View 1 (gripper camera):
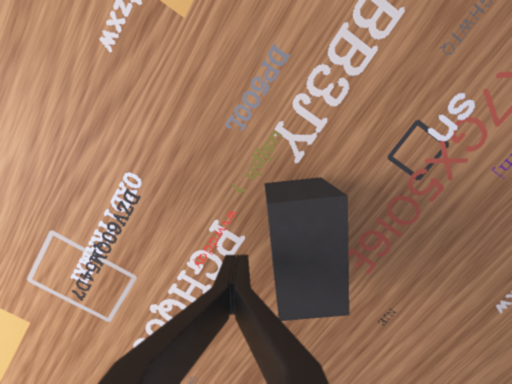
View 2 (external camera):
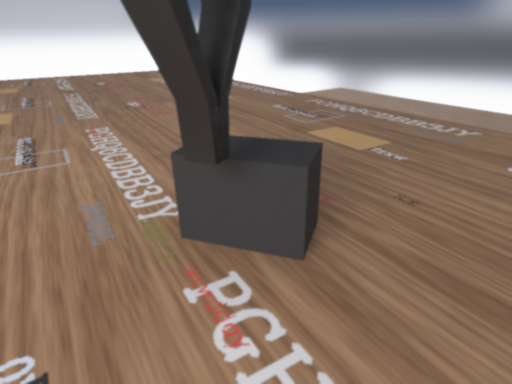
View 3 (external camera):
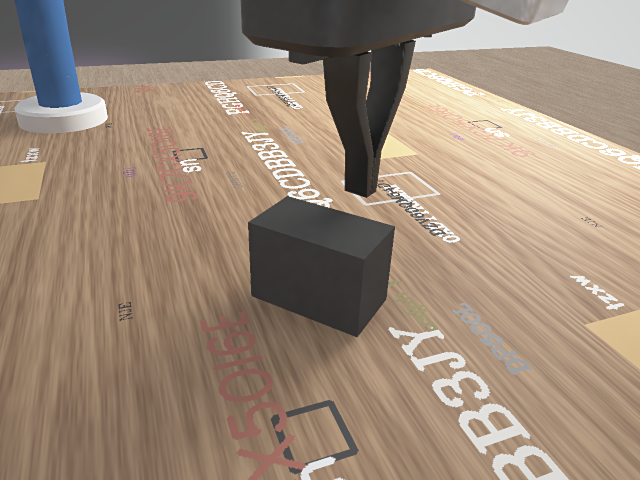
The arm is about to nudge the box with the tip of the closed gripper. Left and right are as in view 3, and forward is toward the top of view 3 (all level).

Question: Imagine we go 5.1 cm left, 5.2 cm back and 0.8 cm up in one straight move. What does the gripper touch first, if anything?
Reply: Nothing
